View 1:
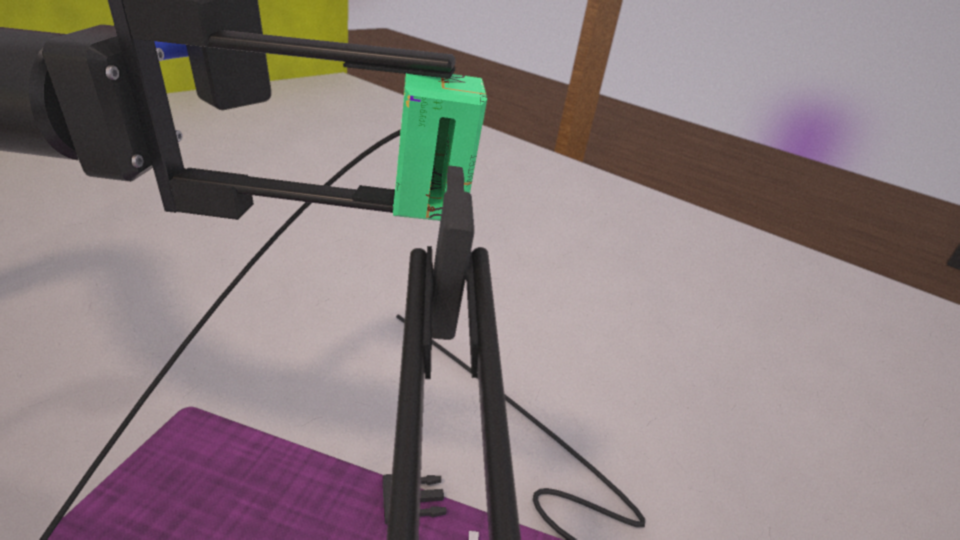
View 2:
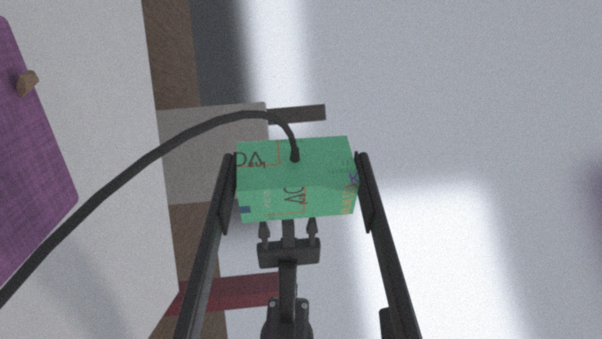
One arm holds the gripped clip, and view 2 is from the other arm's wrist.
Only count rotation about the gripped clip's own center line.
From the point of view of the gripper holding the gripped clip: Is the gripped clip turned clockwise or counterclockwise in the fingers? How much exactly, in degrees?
clockwise, 9°

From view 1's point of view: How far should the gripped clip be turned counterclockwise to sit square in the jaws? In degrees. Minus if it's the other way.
9

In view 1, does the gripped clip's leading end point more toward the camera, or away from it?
away
